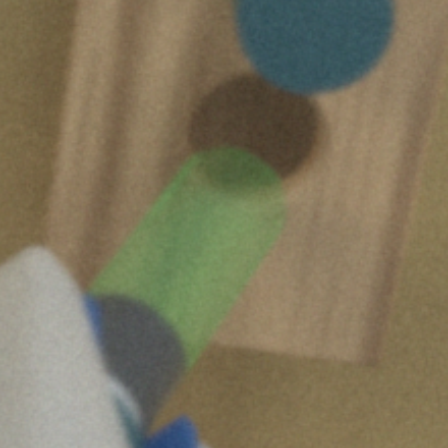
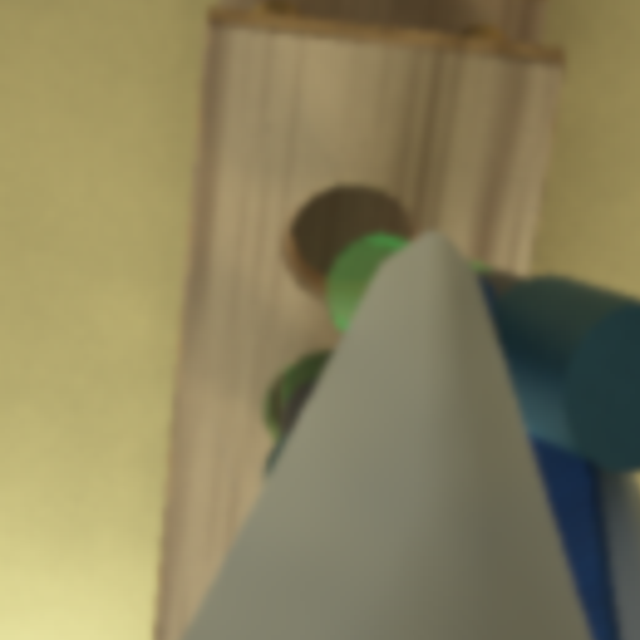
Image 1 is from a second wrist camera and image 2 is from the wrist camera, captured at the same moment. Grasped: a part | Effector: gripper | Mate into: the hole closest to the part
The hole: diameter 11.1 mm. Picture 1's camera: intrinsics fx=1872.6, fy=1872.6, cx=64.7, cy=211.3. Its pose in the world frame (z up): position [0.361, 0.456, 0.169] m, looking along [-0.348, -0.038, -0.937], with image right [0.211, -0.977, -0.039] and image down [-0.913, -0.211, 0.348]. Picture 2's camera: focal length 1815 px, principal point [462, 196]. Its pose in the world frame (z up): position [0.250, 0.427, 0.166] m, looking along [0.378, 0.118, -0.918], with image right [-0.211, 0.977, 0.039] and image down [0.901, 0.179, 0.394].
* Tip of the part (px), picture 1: [236, 192]
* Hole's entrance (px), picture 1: [254, 141]
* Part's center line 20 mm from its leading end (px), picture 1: [128, 345]
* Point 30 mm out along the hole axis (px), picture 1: [279, 281]
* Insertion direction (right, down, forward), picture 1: [0.04, -0.35, 0.94]
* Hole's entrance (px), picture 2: [351, 245]
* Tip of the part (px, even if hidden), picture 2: [372, 287]
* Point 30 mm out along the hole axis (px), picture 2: [344, 420]
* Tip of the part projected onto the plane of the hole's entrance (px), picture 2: [373, 235]
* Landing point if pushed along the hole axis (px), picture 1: [230, 150]
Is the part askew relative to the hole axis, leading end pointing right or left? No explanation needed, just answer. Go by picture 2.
Left
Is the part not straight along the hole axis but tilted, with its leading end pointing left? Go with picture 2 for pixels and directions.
Yes
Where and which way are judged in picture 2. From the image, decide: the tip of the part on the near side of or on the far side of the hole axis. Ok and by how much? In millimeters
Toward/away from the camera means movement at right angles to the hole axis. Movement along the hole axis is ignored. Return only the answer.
Near side, 1.0 mm
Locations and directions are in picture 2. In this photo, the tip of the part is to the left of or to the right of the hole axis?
Right
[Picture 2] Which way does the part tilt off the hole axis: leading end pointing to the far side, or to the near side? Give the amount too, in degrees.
Far side, 17°
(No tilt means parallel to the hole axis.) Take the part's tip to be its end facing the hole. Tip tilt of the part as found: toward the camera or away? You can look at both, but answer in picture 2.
As found, the tip is tilted 17° away from the camera.
